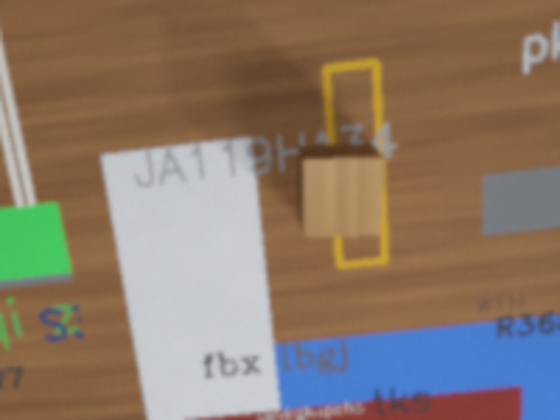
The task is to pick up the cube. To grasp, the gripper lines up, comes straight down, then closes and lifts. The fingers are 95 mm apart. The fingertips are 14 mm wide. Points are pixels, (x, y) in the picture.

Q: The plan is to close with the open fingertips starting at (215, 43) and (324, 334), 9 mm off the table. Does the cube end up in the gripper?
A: No.
